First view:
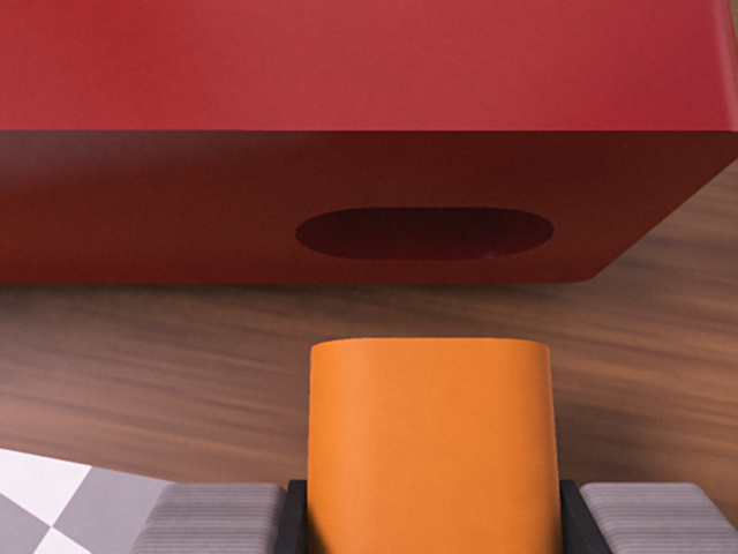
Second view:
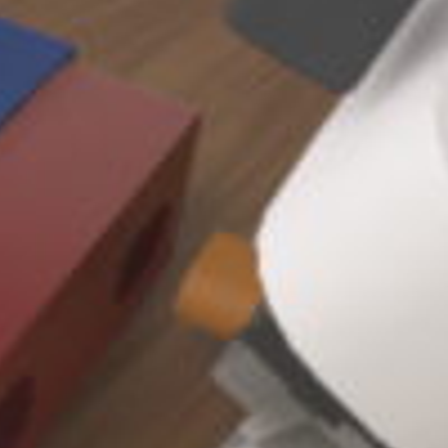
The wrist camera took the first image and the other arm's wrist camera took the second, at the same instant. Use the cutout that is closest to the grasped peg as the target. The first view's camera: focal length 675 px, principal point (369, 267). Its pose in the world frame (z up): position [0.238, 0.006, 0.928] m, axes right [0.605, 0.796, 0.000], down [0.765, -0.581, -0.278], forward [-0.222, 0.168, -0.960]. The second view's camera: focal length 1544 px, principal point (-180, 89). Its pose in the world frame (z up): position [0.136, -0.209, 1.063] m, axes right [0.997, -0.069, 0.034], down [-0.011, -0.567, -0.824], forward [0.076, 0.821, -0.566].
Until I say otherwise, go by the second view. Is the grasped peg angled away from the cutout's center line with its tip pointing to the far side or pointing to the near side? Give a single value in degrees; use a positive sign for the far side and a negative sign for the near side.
0
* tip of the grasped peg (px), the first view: (428, 350)
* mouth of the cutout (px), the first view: (423, 236)
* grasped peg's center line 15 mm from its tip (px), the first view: (432, 511)
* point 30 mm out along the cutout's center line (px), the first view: (430, 548)
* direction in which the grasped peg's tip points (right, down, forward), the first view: [0.00, -0.96, 0.28]
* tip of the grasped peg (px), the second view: (198, 274)
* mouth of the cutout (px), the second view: (142, 252)
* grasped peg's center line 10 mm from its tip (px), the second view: (246, 294)
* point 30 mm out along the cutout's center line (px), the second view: (286, 311)
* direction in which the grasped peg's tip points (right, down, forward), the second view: [-0.83, -0.34, 0.44]
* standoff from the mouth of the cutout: 11.8 mm
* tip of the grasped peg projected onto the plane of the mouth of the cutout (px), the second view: (143, 251)
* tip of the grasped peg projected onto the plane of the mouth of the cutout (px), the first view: (426, 237)
